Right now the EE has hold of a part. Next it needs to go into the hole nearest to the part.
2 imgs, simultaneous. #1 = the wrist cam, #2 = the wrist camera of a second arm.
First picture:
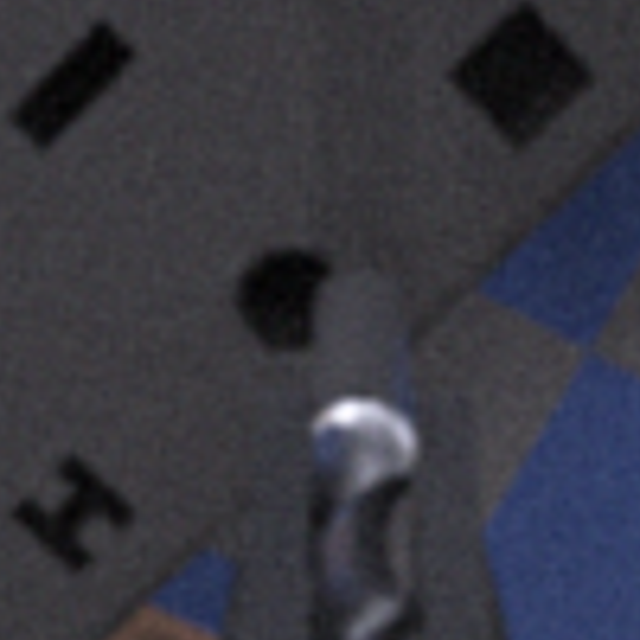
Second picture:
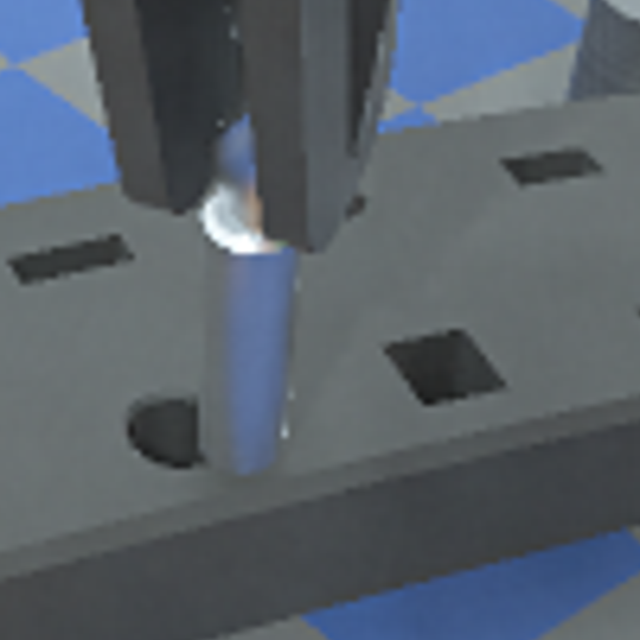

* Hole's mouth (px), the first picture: [291, 302]
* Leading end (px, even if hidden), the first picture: [360, 305]
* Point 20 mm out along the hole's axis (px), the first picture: [284, 353]
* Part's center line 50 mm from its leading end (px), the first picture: [361, 578]
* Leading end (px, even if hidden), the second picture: [241, 444]
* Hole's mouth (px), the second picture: [178, 428]
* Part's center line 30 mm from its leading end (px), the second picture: [253, 218]
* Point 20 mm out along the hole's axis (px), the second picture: [195, 259]
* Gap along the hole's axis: 0.6 mm
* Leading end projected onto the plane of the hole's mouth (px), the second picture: [240, 449]
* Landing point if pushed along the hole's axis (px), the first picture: [360, 304]

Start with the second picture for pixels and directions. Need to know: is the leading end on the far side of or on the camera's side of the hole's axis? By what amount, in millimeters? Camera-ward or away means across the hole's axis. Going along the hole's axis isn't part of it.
Camera's side, 1.8 mm

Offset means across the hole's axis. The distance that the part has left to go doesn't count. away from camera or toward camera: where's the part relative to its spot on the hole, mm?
toward camera, 1.8 mm

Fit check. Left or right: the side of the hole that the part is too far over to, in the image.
Right

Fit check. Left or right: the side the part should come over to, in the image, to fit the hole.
Left

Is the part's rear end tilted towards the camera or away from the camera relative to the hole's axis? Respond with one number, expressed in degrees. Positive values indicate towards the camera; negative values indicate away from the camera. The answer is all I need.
9.2

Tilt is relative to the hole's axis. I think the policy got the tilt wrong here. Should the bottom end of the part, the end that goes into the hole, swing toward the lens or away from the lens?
toward

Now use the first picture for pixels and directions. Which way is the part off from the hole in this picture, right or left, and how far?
Right, 6.0 mm

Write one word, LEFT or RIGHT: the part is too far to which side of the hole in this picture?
RIGHT
